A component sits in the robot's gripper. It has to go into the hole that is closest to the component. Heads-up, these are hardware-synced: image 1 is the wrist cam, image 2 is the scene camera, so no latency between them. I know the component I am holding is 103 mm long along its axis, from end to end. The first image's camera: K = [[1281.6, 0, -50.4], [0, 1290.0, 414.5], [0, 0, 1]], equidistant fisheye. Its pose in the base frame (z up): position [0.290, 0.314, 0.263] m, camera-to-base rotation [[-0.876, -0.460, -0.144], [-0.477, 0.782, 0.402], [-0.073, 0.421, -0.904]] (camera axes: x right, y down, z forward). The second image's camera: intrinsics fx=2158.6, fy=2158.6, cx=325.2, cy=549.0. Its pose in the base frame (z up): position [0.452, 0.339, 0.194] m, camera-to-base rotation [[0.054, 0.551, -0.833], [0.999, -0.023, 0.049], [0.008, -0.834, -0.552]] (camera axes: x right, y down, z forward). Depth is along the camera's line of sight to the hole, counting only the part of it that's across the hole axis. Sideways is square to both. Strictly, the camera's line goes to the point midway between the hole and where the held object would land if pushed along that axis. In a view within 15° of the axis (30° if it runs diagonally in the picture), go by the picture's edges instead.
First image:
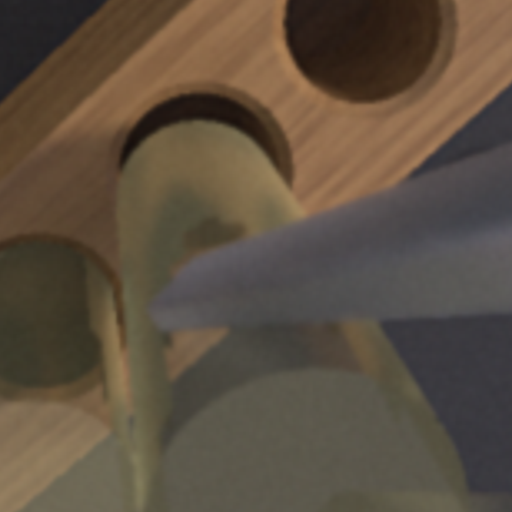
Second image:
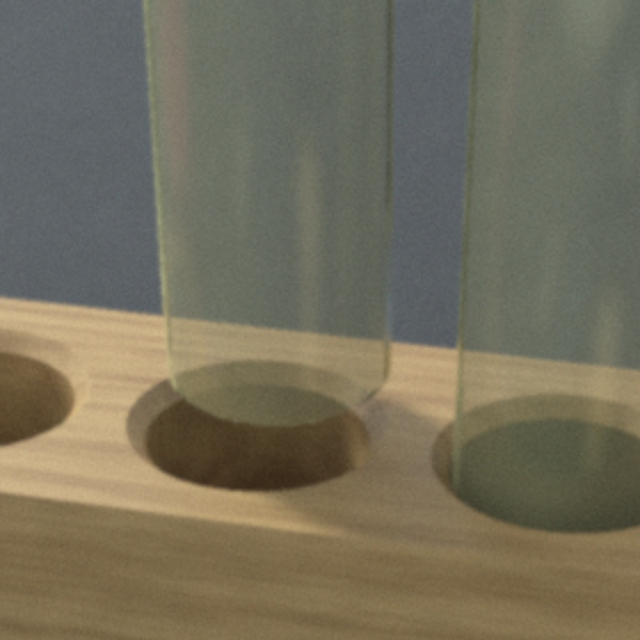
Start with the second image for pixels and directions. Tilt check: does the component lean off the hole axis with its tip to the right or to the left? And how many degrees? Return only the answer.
1 degree right
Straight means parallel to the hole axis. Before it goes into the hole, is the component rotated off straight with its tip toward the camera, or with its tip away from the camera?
It's rotated with its tip away from the camera.
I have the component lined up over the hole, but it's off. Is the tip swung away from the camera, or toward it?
Away from the camera.
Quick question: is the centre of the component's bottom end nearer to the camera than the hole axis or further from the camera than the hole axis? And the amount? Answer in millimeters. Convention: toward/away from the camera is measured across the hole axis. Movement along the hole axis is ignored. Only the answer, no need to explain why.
0 mm
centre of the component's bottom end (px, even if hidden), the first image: (197, 201)
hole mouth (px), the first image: (200, 175)
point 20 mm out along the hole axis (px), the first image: (216, 211)
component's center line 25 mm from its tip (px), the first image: (213, 244)
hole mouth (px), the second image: (256, 422)
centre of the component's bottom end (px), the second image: (279, 371)
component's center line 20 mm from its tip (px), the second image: (275, 205)
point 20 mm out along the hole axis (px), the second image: (255, 257)
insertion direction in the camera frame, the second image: [-0.01, 0.83, 0.55]
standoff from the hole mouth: 6 mm
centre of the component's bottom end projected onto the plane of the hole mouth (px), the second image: (280, 420)
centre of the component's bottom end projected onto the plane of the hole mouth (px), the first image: (193, 190)
